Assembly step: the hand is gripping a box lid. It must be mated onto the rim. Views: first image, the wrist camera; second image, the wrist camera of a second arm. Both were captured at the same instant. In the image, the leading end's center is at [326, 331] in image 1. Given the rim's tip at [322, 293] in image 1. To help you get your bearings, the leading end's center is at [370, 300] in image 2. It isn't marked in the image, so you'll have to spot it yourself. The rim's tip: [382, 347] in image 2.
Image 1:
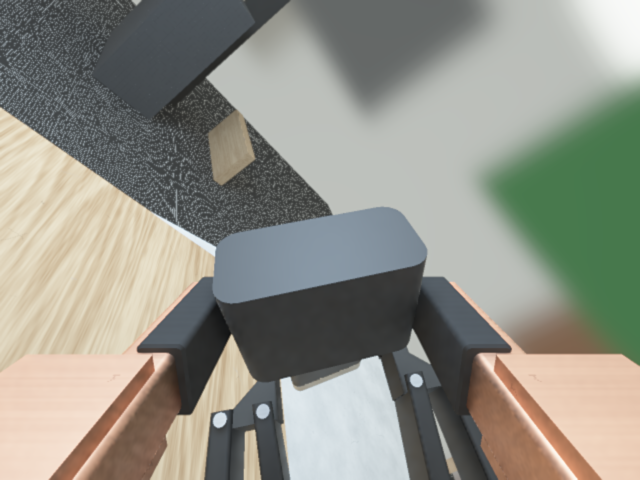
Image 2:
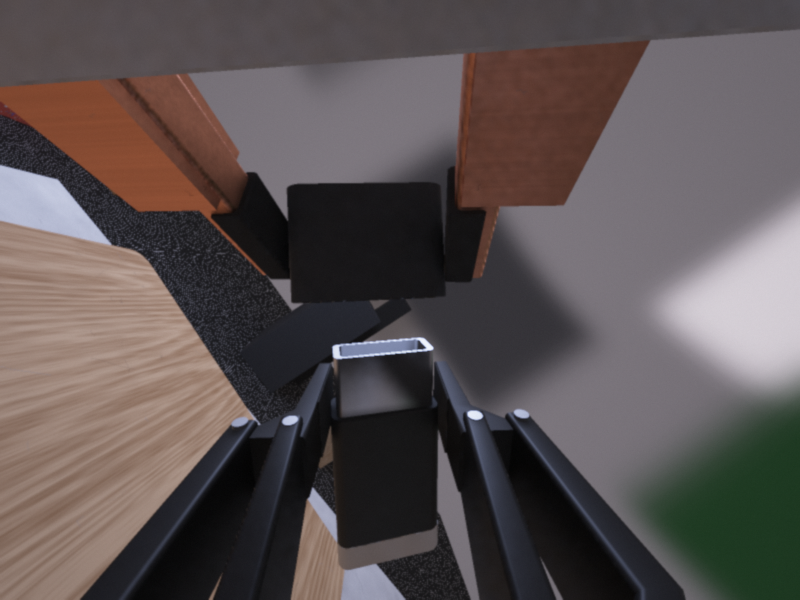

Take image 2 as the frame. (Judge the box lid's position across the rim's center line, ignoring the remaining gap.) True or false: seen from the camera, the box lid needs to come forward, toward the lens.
False
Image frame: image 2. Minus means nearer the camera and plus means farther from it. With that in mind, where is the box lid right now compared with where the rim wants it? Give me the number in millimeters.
-26 mm
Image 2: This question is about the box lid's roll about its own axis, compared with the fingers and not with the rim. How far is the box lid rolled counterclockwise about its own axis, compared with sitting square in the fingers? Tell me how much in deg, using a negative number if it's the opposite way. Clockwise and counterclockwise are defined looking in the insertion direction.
12
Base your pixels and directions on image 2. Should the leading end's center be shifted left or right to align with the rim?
right
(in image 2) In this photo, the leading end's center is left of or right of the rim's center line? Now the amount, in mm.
4 mm left
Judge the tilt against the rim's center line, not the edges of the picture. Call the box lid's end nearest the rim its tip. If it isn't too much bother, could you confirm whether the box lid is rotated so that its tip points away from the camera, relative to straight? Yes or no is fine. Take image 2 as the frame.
No
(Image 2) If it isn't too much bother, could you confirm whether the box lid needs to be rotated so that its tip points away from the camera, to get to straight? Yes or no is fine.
Yes
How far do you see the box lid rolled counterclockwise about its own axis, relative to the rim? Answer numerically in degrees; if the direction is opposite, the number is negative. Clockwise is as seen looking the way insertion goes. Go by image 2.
-8
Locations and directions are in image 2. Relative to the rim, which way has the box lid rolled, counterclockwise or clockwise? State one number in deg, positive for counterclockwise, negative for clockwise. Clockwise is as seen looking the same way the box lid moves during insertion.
-8
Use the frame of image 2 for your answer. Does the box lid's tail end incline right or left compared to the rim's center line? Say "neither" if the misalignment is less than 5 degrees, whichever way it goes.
neither
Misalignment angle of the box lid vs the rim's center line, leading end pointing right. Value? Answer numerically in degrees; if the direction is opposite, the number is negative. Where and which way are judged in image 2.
1
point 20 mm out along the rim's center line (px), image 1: [321, 266]
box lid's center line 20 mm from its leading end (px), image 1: [321, 287]
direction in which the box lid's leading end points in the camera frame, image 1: [0.07, 0.76, 0.64]
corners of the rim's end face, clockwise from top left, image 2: [332, 345], [422, 337], [434, 349], [333, 359]
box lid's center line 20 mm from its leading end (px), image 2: [367, 238]
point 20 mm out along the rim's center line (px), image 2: [381, 300]
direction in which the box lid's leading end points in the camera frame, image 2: [0.04, 1.00, -0.01]
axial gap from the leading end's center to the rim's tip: 25 mm
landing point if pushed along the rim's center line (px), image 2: [372, 373]
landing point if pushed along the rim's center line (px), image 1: [326, 358]
